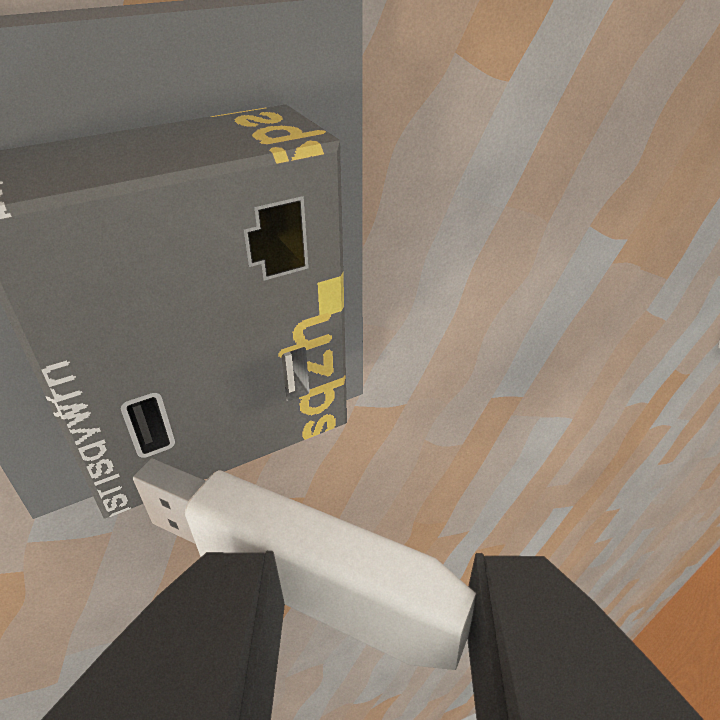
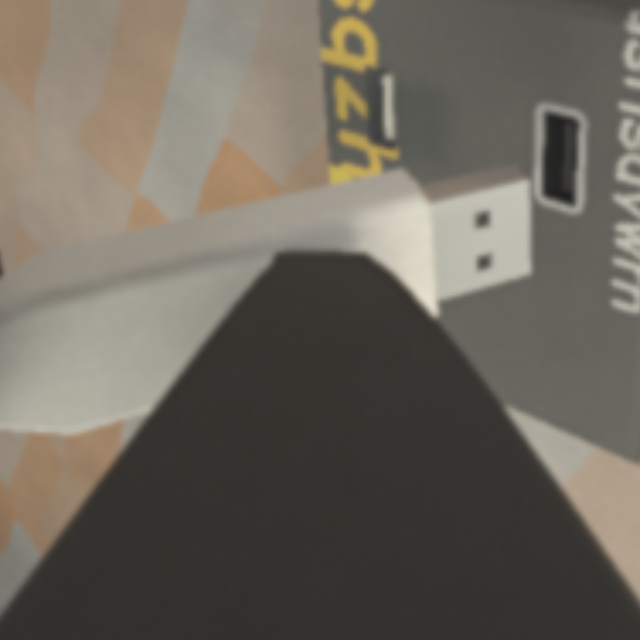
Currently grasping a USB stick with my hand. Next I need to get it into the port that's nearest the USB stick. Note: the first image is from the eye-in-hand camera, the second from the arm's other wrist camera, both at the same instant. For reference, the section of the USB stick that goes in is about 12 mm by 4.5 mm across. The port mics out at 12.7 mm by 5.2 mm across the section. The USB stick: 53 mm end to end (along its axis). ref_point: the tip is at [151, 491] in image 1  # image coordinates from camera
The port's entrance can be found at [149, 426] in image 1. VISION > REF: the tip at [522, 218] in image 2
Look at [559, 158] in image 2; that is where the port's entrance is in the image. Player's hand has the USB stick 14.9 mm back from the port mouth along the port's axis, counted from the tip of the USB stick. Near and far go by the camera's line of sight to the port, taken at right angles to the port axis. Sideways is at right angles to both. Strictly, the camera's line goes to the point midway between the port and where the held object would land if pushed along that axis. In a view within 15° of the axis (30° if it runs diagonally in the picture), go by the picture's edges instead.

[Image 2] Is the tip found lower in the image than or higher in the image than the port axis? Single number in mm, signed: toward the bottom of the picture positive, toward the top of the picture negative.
+2.4
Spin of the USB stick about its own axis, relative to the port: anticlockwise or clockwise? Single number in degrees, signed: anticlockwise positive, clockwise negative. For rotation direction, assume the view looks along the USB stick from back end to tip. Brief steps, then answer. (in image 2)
Across its tip, its midline runs from [521, 170] to [523, 263]
Matched to the port, that would run from [522, 170] to [523, 263]
So it's rolled about 1° anticlockwise
Final answer: +1
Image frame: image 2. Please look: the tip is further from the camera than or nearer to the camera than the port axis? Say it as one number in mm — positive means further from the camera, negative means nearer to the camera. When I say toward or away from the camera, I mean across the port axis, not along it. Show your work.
Image 2: tip at [522, 218], port at [559, 158]
Image 1: tip at [151, 491], port at [149, 426]
Let g be the gap along the axis, d the offset away from image 2's camera, and s the offset downward in image 2
s ≈ 2.4 mm
In image 2 it looks 7.4 mm out along the axis: 0.61 g + 0.79 d - 0.01 s = 7.4
In image 1 it looks 10.0 mm out along the axis: 0.68 g - 0.55 d - 0.48 s = 10.0
Solving: g = 14.8 mm, d = -2.0 mm
Final answer: -2.0
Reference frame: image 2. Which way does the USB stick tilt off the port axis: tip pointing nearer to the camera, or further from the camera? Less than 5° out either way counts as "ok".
Nearer
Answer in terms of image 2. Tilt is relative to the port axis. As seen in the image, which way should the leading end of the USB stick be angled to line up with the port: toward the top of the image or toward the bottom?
top
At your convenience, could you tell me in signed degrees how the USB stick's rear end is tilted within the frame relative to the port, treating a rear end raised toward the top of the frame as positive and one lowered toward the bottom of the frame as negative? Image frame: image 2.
+24°
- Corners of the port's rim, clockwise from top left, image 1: [125, 405], [155, 395], [170, 444], [143, 454]
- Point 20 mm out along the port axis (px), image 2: [474, 231]
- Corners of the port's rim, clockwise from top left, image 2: [543, 108], [580, 117], [576, 208], [540, 197]
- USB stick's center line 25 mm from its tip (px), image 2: [299, 277]
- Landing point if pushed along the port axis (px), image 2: [581, 165]
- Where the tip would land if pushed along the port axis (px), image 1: [131, 432]
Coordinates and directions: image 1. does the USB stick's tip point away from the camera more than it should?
yes
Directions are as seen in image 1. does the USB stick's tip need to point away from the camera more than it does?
no
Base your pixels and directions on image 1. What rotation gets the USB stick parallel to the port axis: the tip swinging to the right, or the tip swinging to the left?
Right
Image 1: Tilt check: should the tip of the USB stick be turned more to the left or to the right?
right
